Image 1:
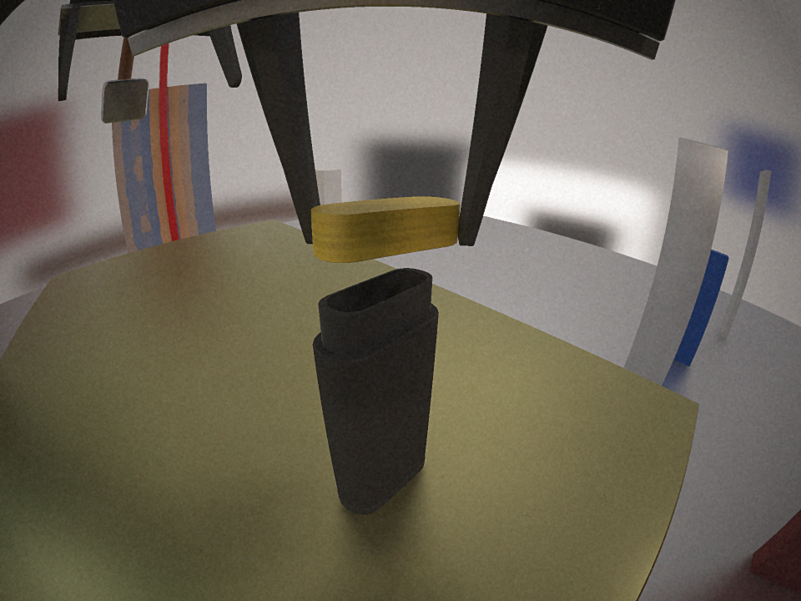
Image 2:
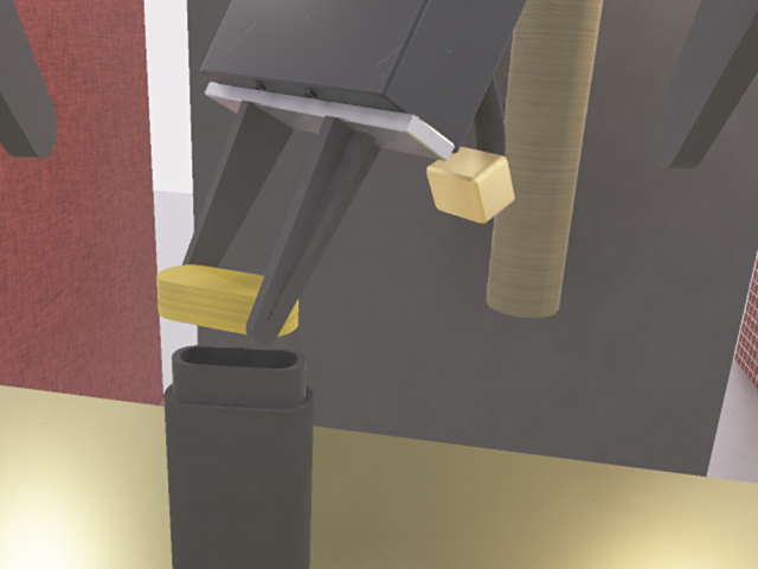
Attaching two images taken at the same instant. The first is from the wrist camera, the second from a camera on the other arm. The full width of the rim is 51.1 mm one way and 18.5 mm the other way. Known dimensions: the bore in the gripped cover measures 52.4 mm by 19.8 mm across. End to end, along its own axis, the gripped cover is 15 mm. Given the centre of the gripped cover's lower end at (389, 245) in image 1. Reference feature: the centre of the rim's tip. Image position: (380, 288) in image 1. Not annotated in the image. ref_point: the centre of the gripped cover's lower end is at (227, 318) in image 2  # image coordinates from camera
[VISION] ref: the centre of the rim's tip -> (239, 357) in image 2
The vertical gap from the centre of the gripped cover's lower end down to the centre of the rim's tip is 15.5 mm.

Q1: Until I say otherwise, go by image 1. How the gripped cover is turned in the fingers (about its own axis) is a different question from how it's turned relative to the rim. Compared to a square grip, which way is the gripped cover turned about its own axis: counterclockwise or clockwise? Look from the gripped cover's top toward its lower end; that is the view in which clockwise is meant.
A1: Counterclockwise
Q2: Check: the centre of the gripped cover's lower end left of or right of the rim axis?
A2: Right
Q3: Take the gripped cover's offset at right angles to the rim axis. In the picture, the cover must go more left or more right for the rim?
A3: More left
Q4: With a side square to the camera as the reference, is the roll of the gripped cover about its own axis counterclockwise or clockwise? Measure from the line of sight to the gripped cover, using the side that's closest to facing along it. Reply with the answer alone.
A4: Counterclockwise
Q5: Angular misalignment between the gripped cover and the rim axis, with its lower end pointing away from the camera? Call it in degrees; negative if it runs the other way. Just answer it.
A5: 0.0
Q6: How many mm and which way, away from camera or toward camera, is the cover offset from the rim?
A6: 2.7 mm away from the camera.
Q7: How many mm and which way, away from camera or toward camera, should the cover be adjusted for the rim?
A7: 2.7 mm toward the camera.
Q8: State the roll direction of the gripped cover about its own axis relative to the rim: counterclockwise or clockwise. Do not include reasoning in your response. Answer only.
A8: Clockwise
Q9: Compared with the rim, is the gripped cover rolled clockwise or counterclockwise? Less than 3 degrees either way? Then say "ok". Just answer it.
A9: Clockwise
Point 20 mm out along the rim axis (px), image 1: (380, 235)
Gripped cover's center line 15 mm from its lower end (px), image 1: (390, 203)
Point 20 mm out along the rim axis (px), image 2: (238, 308)
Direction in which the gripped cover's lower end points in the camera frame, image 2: [-0.05, 0.95, 0.32]
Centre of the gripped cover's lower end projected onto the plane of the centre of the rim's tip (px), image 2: (228, 355)
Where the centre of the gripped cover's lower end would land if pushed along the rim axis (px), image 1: (389, 285)
